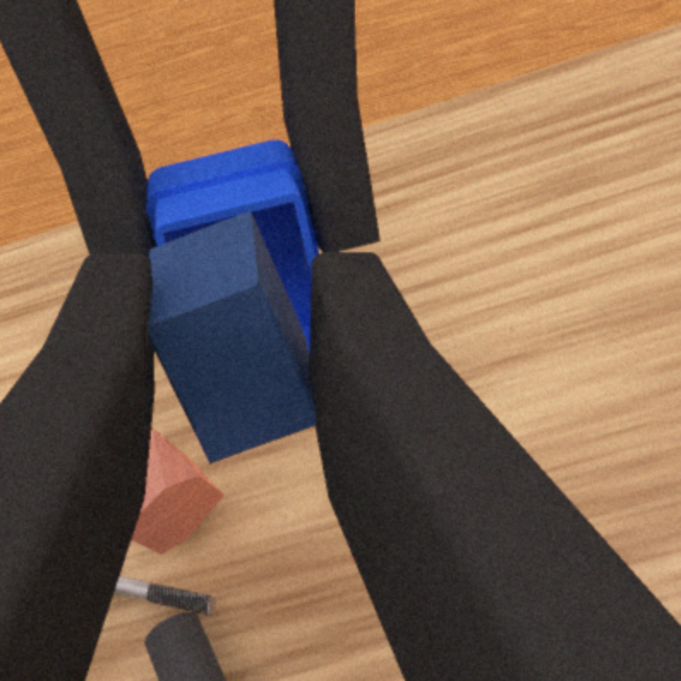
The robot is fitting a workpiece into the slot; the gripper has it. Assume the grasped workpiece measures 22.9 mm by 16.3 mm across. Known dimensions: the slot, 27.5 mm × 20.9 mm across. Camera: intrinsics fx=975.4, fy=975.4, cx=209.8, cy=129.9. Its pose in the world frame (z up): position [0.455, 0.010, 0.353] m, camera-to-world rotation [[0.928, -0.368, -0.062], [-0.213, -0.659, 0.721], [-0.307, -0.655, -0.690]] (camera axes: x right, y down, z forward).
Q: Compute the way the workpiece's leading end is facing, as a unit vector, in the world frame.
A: [0.04, 0.88, -0.47]
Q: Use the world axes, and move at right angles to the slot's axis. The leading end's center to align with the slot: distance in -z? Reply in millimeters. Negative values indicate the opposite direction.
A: 3
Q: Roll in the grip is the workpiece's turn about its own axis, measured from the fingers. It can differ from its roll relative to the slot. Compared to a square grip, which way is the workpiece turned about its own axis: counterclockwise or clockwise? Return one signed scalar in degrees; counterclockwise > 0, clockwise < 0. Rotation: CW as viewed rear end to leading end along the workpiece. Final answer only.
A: 22.5
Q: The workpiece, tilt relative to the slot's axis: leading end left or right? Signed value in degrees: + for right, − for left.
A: 2.6
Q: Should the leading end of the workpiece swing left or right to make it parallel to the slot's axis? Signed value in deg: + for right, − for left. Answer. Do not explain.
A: -2.6
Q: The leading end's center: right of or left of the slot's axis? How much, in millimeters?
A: left, 3 mm
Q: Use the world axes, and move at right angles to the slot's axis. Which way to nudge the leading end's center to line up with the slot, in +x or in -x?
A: +x
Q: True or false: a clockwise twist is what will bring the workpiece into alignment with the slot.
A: True
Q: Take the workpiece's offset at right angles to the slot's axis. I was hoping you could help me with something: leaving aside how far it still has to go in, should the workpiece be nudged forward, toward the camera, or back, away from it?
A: back
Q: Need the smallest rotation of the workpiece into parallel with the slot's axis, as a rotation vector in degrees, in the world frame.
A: [0, 1, 2]
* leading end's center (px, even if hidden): (229,292)
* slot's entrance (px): (248,295)
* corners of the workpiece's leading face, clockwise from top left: (155,249), (248,213), (301,333), (211,367)
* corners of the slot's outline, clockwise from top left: (162,233), (293,201), (329,355), (204,384)
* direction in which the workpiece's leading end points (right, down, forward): [0.00, -0.29, 0.96]
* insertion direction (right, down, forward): [-0.05, -0.28, 0.96]
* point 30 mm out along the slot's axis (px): (267,398)
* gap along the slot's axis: 4 mm
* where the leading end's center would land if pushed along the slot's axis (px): (227,279)
